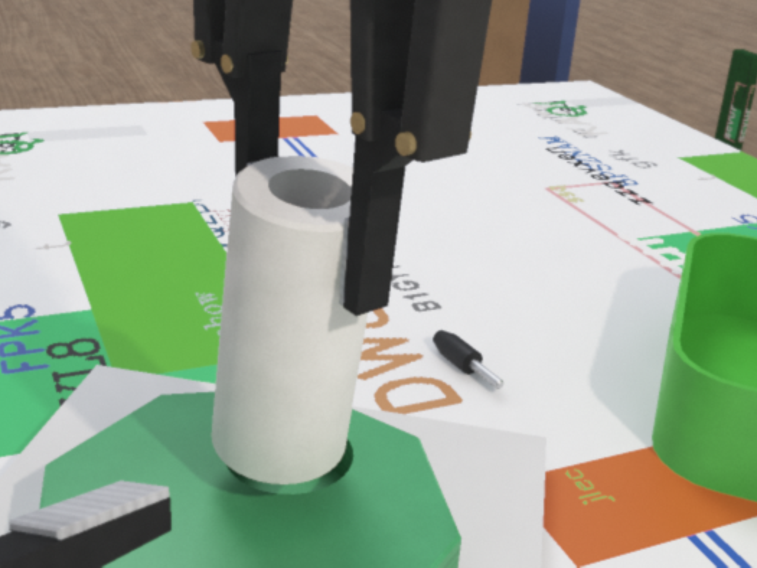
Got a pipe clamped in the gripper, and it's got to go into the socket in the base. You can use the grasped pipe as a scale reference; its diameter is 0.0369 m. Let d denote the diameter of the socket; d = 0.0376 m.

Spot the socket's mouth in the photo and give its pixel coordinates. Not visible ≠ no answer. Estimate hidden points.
[289, 452]
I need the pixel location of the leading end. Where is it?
[279, 435]
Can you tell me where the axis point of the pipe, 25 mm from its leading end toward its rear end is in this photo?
[288, 363]
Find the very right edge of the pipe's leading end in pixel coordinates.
[345, 440]
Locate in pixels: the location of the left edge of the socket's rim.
[223, 451]
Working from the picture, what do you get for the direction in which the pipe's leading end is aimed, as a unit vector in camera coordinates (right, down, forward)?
[-0.15, 0.87, 0.48]
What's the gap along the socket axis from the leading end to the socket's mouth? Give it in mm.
13.3 mm
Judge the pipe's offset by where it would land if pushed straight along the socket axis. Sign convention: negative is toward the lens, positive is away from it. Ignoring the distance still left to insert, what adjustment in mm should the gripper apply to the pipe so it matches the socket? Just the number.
10.6
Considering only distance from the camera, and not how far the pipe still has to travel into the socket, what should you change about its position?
Move it farther from the camera
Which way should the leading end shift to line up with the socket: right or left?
Right
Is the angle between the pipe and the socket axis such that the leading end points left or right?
Left
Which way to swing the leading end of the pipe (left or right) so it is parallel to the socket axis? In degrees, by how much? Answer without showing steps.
4° right
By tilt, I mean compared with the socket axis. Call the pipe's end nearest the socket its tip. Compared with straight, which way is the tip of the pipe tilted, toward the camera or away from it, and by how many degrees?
Away from the camera, 6°
